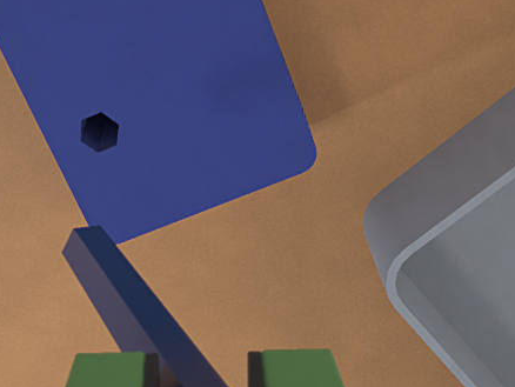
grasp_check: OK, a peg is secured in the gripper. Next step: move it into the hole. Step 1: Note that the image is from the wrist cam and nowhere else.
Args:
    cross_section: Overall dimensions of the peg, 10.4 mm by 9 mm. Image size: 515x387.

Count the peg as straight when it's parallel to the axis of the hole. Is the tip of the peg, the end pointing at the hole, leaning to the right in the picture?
No
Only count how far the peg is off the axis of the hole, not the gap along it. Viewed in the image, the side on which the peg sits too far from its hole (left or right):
Right
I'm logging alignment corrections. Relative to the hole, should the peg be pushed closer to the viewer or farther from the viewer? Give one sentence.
It should be pushed farther from the viewer.
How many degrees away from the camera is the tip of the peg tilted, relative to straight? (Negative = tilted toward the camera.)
12°
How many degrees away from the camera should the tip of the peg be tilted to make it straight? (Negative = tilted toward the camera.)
-12°
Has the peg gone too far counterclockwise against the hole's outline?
No
